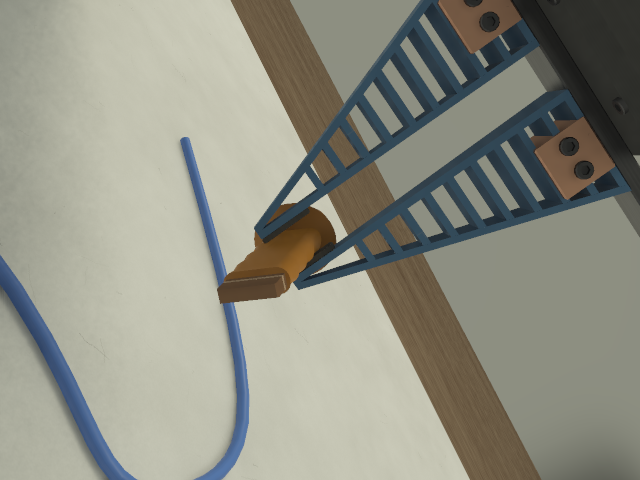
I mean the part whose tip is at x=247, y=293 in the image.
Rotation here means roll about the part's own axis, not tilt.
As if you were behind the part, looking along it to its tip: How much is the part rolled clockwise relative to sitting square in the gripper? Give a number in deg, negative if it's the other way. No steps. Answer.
-24.6
